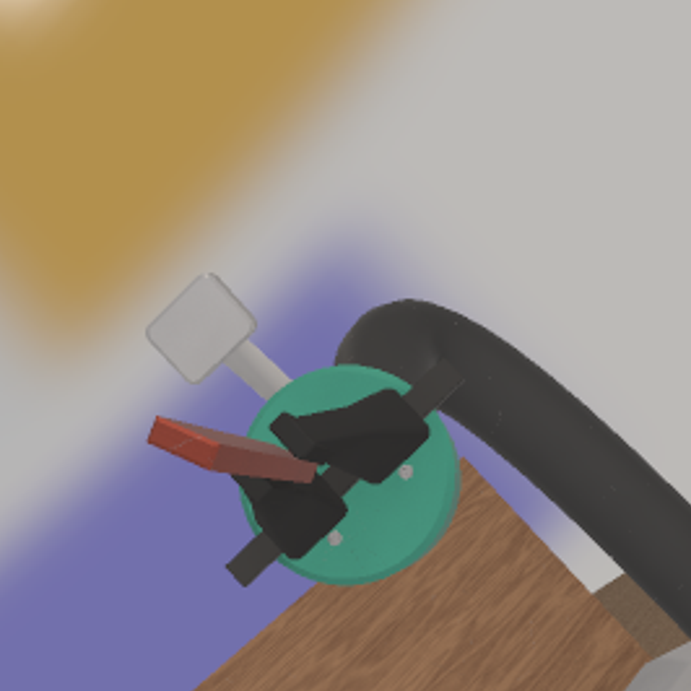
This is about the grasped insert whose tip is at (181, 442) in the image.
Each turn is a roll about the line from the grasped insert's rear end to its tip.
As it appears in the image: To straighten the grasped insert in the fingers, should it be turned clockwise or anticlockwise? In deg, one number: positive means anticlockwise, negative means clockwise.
-23

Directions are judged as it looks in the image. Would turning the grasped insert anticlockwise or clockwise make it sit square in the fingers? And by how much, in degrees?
23 deg clockwise

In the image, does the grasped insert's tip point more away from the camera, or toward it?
Toward

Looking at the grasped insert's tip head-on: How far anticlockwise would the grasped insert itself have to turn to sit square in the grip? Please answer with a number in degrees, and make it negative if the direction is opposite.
-23
